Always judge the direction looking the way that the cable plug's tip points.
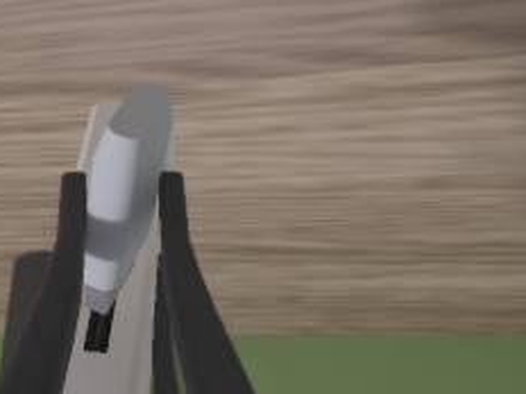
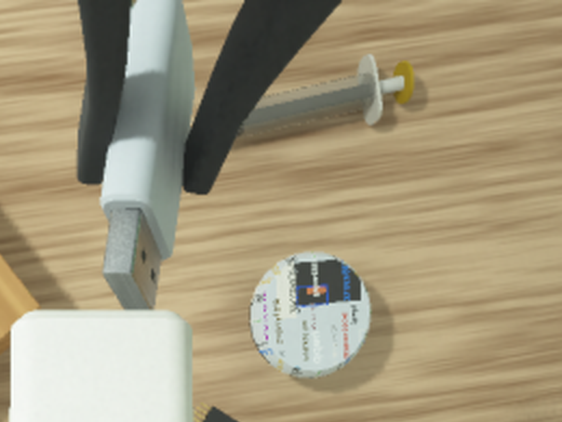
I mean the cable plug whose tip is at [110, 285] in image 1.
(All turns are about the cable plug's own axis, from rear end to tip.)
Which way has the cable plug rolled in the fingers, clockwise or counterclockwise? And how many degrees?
Clockwise, 24°
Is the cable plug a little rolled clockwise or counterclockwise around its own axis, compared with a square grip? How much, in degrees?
Clockwise, 24°
